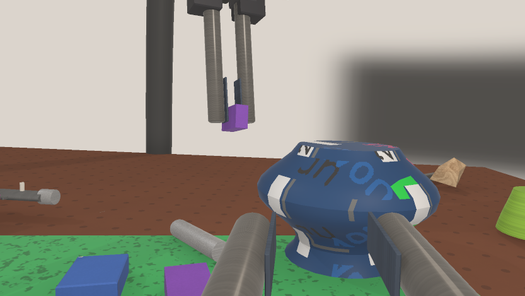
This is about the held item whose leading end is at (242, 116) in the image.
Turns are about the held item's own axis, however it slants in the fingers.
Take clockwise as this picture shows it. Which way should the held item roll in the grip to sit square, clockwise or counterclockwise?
counterclockwise

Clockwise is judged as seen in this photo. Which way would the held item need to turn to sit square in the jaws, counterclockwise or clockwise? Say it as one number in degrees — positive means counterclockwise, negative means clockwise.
4.3

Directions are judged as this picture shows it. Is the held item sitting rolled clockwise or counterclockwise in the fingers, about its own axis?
clockwise
